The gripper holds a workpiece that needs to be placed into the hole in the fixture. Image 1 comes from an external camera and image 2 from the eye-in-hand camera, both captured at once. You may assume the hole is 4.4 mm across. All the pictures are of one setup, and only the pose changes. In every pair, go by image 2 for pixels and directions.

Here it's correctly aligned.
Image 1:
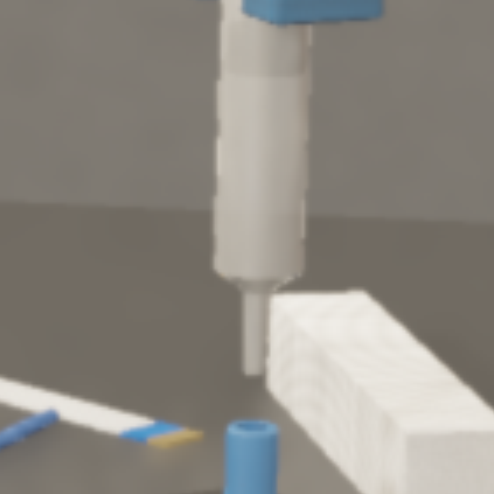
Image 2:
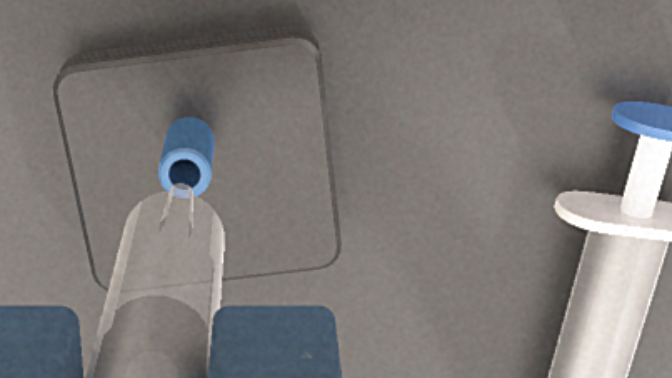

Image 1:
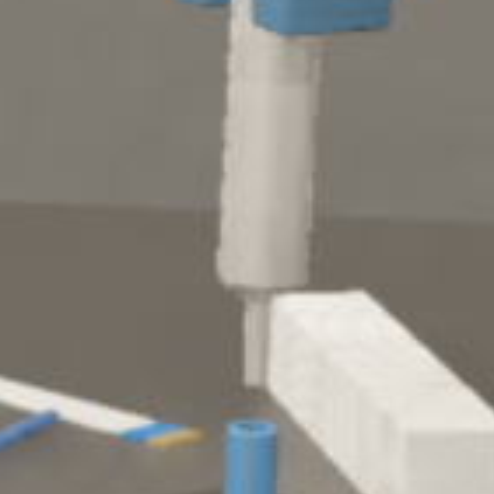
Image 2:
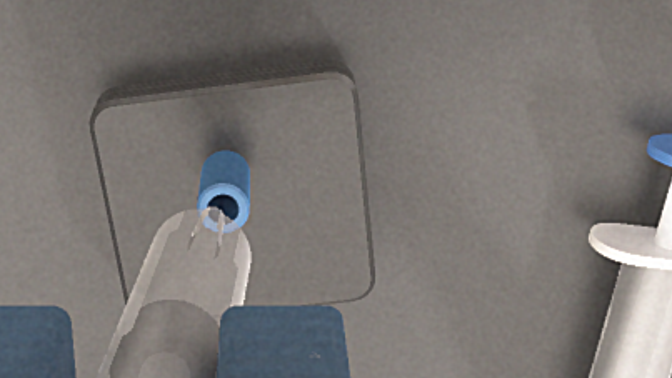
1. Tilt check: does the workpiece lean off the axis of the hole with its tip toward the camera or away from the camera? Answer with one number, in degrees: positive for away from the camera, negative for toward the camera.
3
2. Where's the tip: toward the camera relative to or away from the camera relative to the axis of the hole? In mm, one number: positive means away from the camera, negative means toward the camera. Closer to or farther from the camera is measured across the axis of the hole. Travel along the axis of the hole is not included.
-0.8
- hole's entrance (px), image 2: (223, 209)
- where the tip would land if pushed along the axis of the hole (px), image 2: (213, 203)
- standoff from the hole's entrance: 5.7 mm

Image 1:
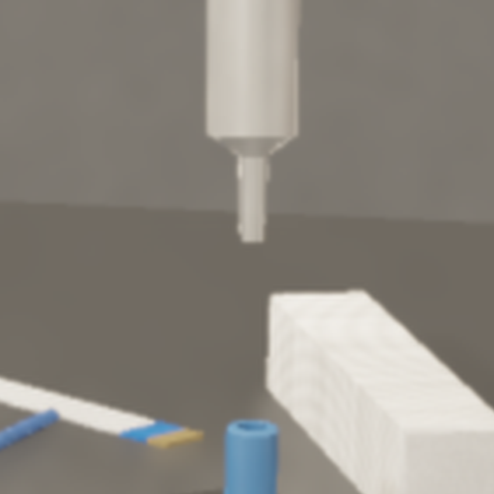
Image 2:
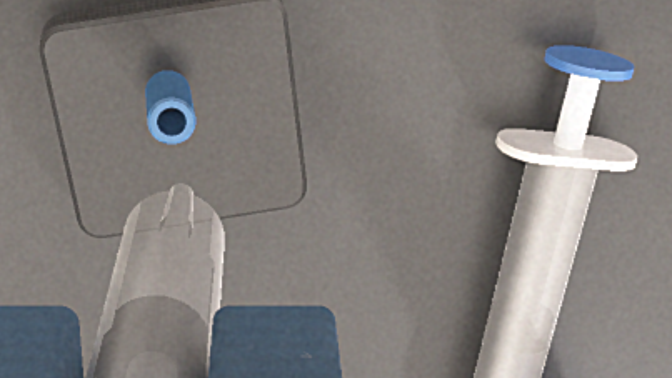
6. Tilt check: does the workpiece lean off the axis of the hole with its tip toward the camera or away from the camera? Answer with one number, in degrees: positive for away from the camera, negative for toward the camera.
2
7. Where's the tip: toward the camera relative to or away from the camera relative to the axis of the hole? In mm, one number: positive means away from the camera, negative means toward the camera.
1.0
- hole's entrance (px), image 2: (171, 121)
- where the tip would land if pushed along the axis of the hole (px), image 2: (172, 128)
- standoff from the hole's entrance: 26.3 mm

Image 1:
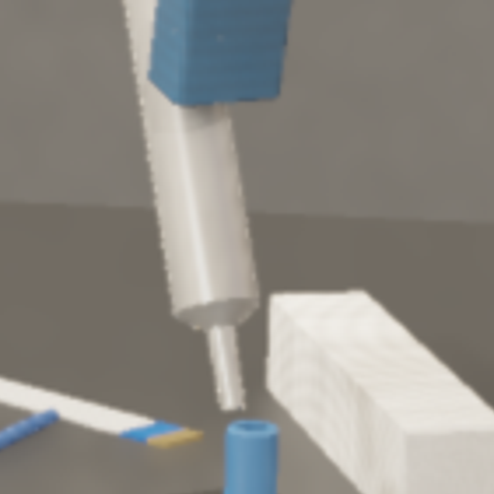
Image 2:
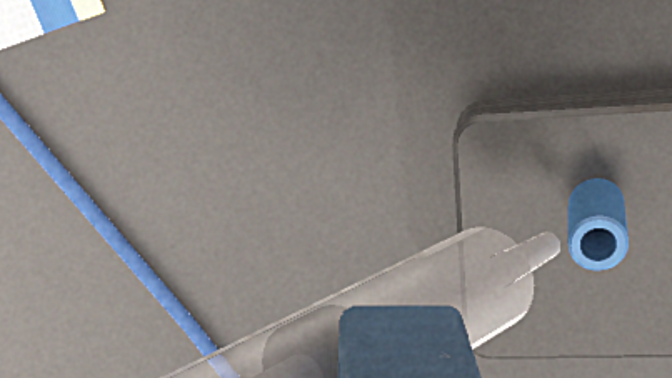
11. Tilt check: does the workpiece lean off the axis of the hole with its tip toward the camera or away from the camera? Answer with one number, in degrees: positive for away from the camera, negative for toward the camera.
5
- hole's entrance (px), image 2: (598, 244)
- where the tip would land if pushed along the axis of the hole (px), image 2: (548, 241)
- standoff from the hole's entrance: 0.9 mm
